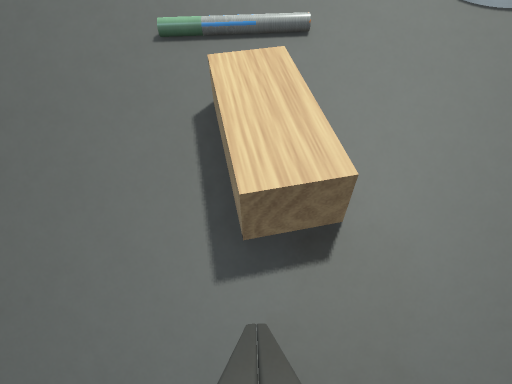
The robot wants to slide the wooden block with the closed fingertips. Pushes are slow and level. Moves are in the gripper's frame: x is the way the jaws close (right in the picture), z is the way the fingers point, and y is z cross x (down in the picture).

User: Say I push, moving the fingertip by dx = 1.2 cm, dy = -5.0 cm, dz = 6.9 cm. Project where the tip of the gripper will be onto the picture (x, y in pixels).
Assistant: (274, 149)

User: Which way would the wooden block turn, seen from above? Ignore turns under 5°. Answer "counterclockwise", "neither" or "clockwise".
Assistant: neither
